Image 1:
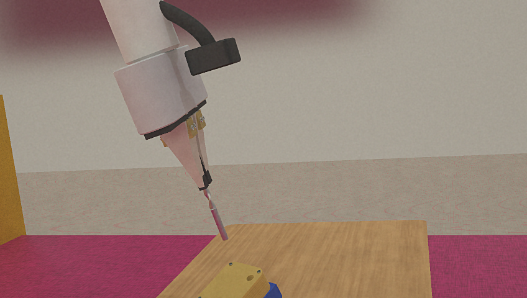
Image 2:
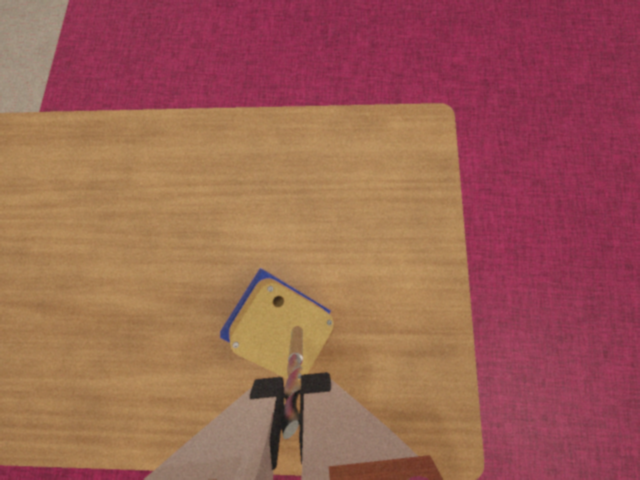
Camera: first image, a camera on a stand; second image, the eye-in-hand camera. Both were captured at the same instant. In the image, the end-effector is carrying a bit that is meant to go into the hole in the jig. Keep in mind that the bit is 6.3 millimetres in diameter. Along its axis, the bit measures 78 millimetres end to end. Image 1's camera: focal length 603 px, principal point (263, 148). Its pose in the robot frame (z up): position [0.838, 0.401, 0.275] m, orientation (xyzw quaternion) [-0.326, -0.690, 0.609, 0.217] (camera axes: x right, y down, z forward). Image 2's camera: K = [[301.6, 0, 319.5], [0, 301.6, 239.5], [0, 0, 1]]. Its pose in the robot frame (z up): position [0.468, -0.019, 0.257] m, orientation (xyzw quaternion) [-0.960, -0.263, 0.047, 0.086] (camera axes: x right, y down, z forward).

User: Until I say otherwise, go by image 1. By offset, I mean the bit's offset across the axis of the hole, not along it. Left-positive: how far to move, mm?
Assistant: -3.4 mm
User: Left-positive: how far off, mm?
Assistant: 3.4 mm
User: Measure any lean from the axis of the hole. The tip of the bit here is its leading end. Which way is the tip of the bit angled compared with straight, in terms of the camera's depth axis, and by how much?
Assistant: Toward the camera, 14°
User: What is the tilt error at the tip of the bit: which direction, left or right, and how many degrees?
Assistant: Left, 6°
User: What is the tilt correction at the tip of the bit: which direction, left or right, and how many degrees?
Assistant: Right, 6°
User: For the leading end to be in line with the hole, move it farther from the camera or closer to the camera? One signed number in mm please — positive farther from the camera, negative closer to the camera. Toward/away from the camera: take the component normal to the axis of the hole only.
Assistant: -1.5
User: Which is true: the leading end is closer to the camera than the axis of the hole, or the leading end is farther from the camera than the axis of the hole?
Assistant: Farther
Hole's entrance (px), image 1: (250, 277)
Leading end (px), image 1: (225, 239)
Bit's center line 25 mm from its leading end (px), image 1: (216, 217)
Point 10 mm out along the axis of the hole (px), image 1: (246, 270)
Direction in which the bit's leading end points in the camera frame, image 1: [0.35, 0.92, 0.19]
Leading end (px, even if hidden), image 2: (297, 331)
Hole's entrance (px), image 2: (278, 301)
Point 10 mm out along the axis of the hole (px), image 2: (281, 304)
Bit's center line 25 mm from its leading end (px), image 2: (296, 350)
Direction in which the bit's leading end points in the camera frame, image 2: [-0.05, -0.05, 1.00]
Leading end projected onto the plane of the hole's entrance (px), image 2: (278, 306)
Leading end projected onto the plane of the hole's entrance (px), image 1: (246, 278)
